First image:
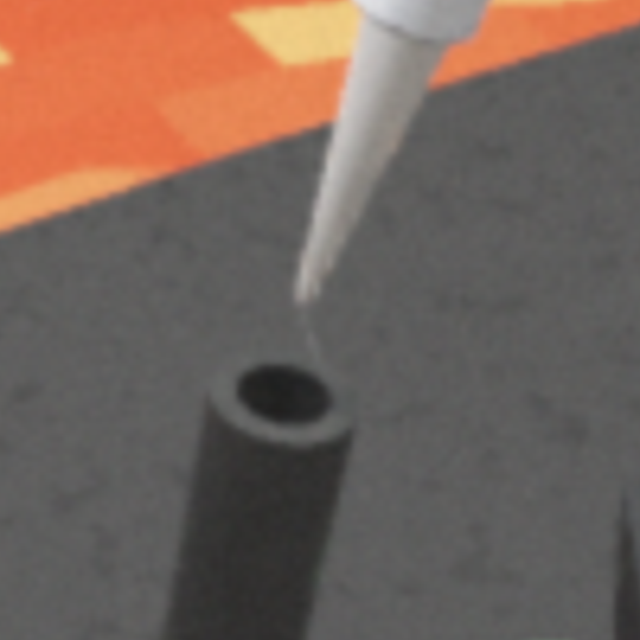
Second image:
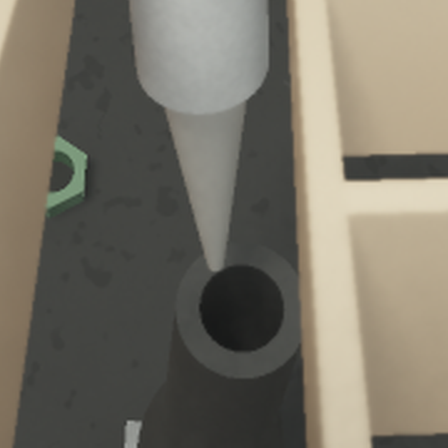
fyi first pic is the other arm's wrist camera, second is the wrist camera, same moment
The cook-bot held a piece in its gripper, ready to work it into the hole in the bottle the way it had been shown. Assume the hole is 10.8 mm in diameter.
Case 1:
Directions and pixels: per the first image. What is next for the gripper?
Tilt the piece's back end 8° left and 9° to the near side, pivoting on its leading end. Move the piece 4 mm to the near side. Then push it straight in.
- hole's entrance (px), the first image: (284, 394)
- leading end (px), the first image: (304, 298)
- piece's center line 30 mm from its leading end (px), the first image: (397, 53)
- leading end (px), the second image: (215, 263)
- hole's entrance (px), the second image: (242, 307)
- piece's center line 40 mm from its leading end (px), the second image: (200, 26)
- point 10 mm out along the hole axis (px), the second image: (249, 273)
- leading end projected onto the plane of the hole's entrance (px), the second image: (209, 298)
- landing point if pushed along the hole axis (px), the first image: (288, 371)

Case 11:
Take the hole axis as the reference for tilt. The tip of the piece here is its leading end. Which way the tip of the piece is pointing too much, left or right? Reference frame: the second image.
It points too much to the right.

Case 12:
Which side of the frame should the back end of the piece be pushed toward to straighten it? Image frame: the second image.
Right
